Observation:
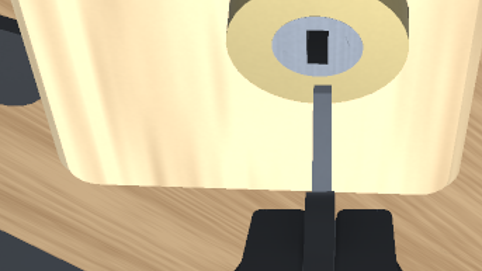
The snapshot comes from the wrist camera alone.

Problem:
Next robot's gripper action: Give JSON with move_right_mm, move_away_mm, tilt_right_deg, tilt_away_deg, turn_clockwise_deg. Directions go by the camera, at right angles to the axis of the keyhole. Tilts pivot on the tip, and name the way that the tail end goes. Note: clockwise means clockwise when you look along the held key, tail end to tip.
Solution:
{"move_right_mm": -1.0, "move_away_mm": -1.0, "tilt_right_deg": -2, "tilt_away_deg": -2, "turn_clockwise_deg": 2}
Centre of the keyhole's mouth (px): (317, 47)
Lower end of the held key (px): (322, 89)
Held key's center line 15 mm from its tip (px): (322, 184)
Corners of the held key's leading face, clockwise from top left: (313, 85), (331, 85), (331, 93), (314, 93)
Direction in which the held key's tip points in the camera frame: [-0.01, -0.84, 0.55]
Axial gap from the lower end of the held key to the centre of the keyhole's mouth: 6.4 mm
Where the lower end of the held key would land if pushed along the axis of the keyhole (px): (324, 52)
